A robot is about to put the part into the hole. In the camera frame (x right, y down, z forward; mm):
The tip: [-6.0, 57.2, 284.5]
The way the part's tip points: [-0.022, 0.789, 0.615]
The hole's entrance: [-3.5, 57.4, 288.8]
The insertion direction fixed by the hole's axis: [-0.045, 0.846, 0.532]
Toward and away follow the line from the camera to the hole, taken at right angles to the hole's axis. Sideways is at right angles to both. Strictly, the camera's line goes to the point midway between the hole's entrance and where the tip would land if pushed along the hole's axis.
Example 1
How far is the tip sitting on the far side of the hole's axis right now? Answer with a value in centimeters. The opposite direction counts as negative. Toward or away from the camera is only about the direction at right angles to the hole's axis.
-0.4
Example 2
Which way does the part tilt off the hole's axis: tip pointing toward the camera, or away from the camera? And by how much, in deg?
away, 6°
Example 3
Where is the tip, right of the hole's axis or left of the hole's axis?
left
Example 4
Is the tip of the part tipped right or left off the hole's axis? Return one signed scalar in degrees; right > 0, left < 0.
1
